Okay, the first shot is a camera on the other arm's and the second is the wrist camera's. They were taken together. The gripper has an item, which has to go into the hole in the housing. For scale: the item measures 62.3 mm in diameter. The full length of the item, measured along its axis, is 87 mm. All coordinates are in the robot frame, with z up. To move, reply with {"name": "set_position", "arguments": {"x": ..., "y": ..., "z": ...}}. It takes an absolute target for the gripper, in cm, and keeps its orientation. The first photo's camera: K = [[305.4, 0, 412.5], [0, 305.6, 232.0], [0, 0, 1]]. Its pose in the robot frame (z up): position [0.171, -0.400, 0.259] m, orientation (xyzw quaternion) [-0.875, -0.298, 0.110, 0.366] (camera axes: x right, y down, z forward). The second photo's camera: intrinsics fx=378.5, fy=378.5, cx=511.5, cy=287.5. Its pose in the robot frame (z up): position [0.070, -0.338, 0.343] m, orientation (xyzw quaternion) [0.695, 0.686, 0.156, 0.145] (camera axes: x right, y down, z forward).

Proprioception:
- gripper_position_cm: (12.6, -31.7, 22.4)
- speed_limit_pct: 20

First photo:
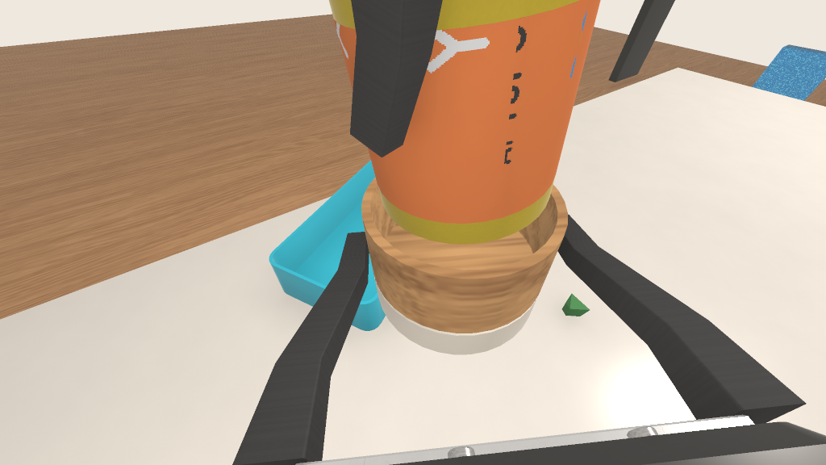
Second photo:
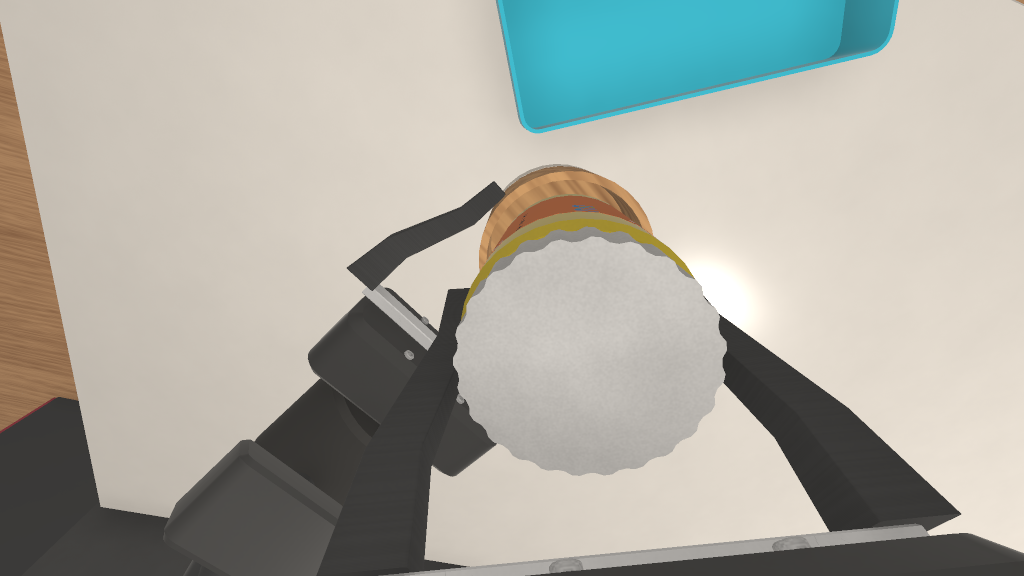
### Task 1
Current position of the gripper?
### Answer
(12.6, -31.7, 22.4)
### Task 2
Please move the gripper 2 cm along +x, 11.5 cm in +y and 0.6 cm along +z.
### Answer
{"name": "set_position", "arguments": {"x": 14.6, "y": -20.2, "z": 23.0}}
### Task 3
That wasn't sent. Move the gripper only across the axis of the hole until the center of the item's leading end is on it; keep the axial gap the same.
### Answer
{"name": "set_position", "arguments": {"x": 12.6, "y": -31.7, "z": 22.4}}
